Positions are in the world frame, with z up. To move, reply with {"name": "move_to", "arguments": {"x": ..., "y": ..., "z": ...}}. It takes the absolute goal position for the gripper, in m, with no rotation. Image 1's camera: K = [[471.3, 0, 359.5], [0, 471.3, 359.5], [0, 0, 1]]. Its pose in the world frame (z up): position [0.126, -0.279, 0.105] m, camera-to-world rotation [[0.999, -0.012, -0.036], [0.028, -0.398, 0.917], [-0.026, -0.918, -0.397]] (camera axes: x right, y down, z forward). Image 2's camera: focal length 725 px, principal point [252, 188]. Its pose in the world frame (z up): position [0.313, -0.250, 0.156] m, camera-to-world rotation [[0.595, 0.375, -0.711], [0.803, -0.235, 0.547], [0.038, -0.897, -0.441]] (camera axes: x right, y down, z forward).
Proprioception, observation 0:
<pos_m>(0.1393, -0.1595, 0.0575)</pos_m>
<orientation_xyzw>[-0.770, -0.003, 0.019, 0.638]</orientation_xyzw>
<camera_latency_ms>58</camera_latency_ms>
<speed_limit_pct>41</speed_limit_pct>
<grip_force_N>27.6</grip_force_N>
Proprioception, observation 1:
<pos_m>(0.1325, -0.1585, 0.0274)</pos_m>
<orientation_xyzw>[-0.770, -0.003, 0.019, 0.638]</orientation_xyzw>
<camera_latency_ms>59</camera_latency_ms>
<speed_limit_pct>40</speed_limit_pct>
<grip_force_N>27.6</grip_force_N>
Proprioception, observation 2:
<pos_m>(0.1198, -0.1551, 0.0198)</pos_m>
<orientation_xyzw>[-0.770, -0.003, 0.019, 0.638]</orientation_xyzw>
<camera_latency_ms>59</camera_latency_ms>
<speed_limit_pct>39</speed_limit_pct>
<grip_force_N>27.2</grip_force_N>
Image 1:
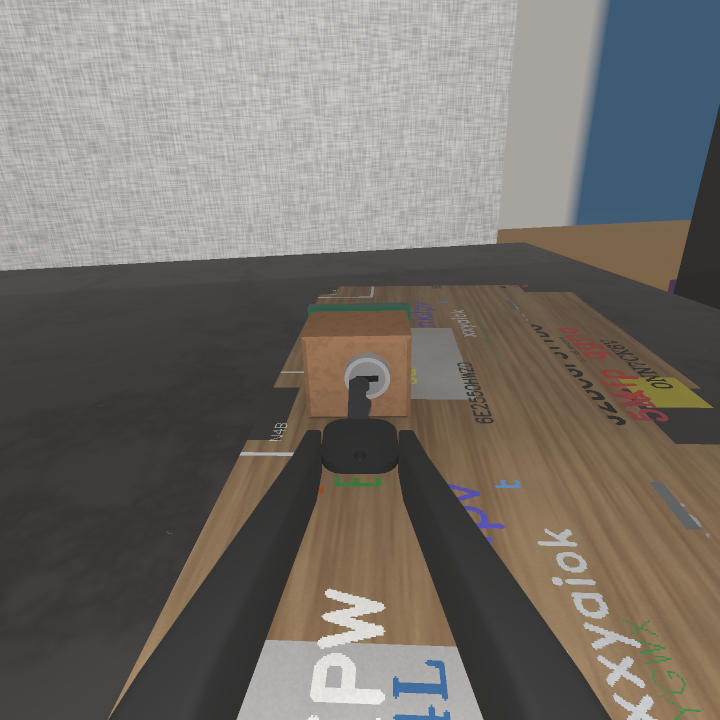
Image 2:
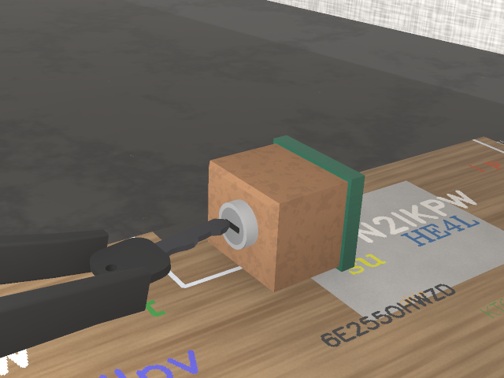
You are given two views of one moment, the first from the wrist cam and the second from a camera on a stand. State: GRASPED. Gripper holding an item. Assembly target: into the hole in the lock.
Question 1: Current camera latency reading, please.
59 ms
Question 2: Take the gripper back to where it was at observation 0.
{"name": "move_to", "arguments": {"x": 0.1393, "y": -0.1595, "z": 0.0575}}
